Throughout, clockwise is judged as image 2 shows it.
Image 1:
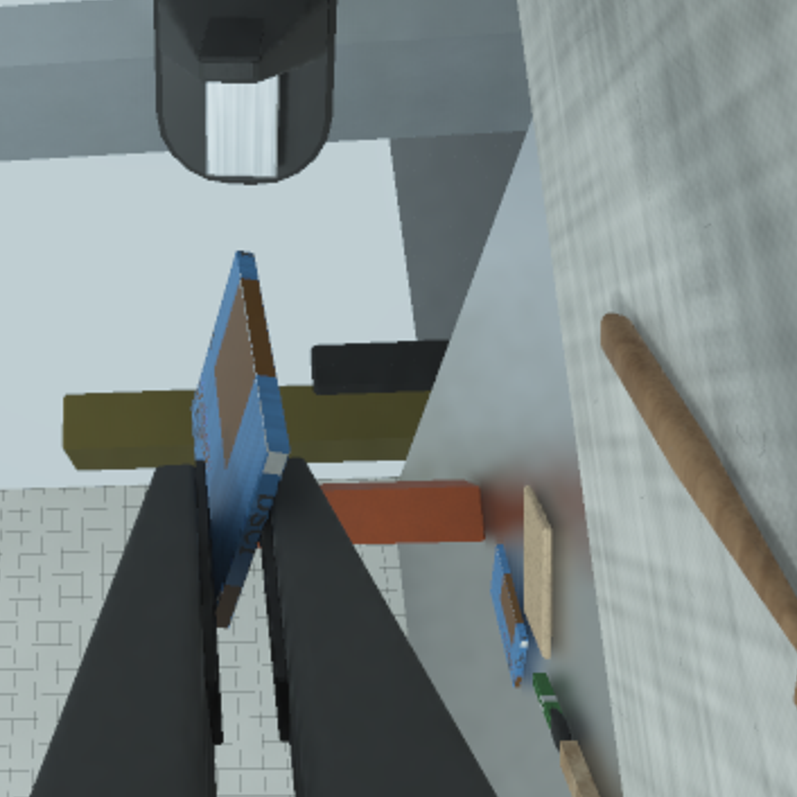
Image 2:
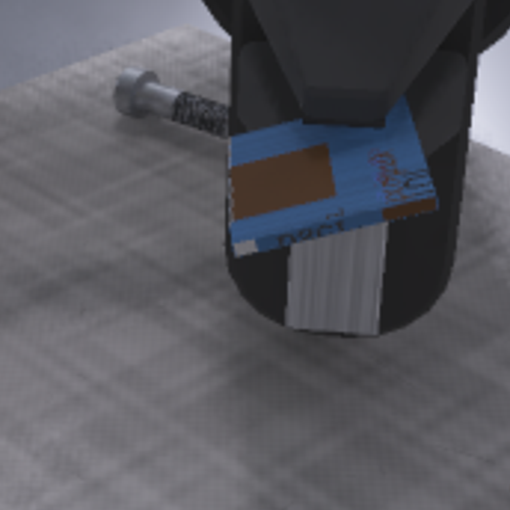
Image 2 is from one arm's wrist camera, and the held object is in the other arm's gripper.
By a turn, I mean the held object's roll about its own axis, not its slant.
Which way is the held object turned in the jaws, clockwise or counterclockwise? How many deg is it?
counterclockwise, 16.6°
